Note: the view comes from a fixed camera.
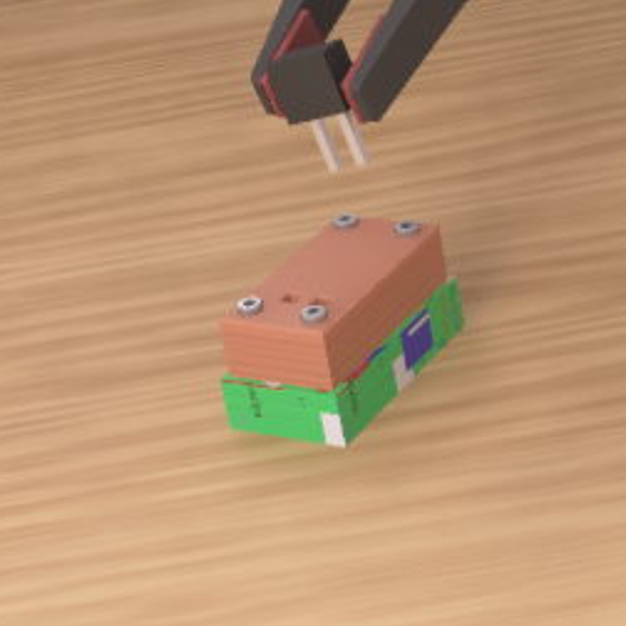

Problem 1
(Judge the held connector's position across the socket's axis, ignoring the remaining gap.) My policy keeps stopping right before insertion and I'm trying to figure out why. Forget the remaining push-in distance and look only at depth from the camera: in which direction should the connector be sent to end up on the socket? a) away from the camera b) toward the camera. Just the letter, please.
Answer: b

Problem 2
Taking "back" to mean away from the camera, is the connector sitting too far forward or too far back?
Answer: too far back

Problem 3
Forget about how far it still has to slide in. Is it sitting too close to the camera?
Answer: No

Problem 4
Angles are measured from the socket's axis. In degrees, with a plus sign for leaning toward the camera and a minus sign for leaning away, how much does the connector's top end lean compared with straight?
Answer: -10°

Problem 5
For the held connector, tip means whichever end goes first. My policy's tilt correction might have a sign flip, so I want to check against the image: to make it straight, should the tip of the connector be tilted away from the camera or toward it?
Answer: The tip should be tilted away from the camera.

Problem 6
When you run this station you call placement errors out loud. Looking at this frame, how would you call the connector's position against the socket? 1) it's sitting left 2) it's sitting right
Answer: 2

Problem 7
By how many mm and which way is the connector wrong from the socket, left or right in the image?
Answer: 15.6 mm right

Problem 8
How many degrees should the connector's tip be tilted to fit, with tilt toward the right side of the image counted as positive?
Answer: -12°
